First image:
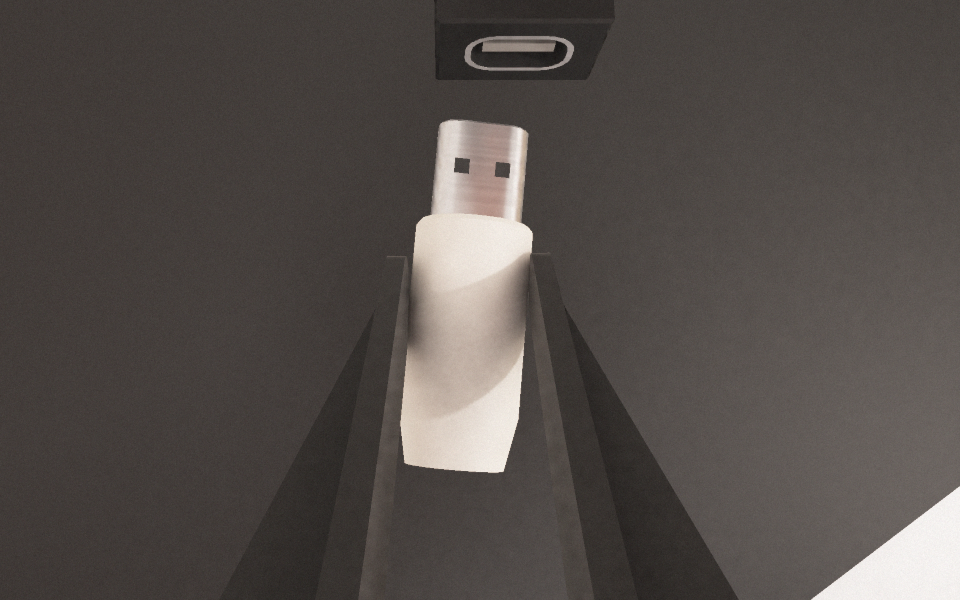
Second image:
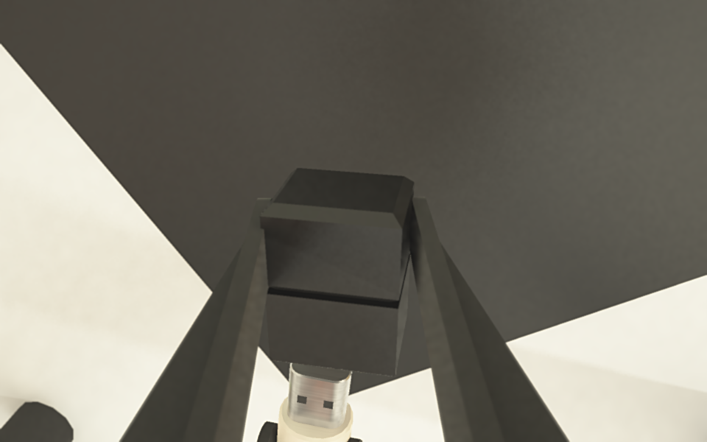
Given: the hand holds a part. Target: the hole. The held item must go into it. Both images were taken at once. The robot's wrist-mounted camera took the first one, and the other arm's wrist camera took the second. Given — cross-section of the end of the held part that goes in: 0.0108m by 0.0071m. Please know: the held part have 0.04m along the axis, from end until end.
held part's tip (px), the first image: (483, 131)
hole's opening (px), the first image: (518, 53)
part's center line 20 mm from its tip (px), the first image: (469, 294)
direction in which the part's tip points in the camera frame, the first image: [0.09, -0.99, 0.12]
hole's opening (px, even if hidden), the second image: (341, 338)
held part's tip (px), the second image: (321, 364)
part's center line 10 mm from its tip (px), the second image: (317, 405)
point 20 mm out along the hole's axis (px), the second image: (342, 428)
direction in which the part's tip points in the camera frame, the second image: [0.10, -0.86, -0.50]
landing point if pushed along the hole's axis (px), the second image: (320, 325)
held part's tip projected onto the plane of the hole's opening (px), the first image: (481, 63)
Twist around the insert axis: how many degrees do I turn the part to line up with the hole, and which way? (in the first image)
2.1°, counterclockwise
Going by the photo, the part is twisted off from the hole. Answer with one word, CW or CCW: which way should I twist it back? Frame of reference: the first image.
CCW
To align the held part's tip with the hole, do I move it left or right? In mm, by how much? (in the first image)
4.5 mm right
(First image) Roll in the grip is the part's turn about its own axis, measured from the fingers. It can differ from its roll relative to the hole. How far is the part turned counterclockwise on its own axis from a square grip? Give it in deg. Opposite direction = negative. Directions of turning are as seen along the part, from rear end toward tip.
-4.9
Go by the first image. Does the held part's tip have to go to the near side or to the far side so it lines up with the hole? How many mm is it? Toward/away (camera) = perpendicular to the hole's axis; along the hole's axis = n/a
2.4 mm to the near side
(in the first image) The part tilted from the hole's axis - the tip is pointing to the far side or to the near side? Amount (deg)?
1.3 deg to the near side
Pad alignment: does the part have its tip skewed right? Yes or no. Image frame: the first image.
yes
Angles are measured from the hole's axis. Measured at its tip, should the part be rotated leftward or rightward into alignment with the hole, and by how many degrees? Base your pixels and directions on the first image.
Leftward, 6.3°
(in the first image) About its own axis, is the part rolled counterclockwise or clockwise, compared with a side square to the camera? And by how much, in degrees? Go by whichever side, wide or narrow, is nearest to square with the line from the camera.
4.1 deg clockwise
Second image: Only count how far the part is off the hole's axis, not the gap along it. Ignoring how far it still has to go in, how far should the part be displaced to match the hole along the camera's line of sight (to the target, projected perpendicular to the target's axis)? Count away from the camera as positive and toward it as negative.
-3.7 mm
